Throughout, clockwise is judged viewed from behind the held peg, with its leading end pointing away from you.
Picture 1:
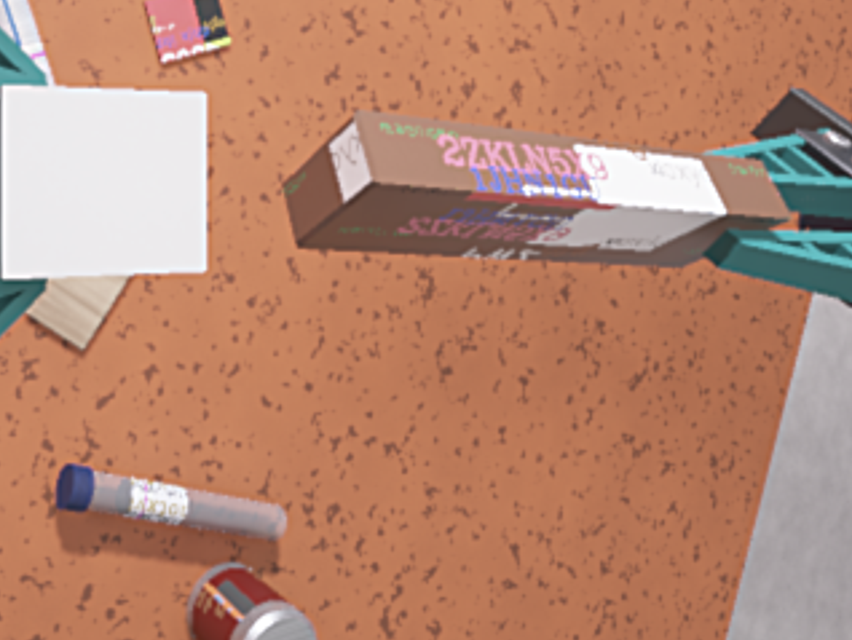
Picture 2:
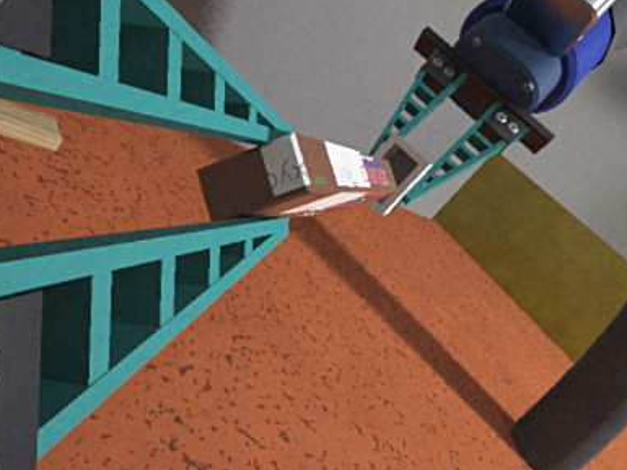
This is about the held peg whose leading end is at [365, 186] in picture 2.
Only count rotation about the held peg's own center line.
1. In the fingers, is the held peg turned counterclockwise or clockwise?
counterclockwise
